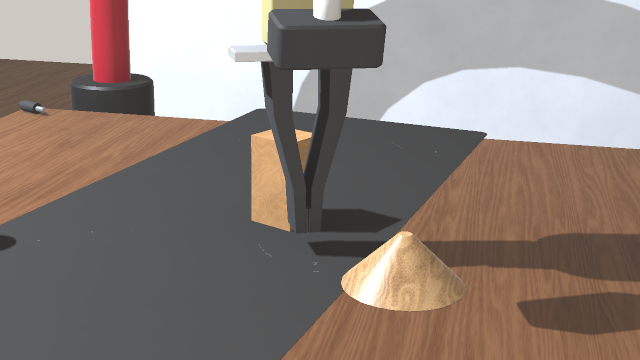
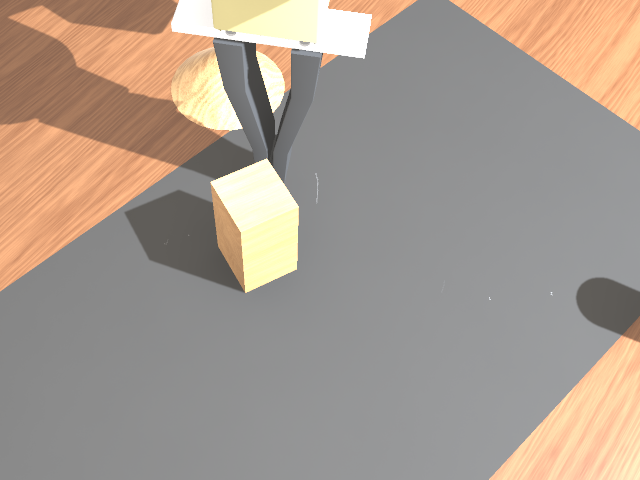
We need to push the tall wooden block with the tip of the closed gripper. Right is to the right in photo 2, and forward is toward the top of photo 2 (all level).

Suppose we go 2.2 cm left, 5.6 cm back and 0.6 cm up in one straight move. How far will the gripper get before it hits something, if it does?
About 1.9 cm
